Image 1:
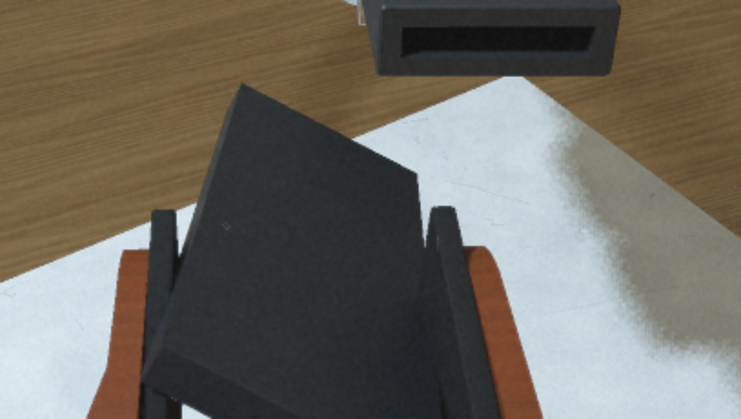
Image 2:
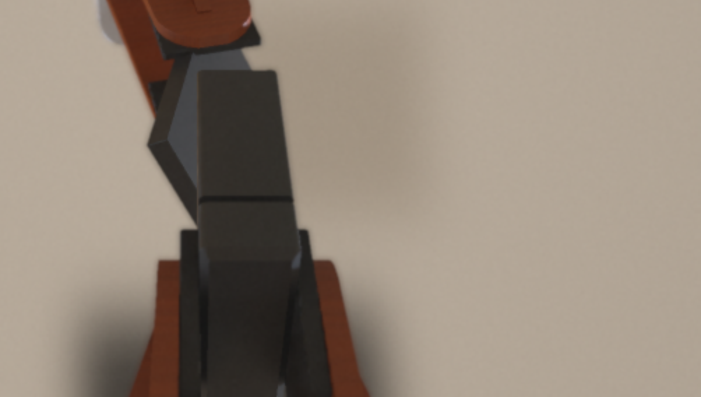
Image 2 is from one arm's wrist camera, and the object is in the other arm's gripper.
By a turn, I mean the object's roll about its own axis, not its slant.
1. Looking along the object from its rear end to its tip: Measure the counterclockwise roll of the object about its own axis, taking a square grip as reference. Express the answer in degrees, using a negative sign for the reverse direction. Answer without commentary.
-27
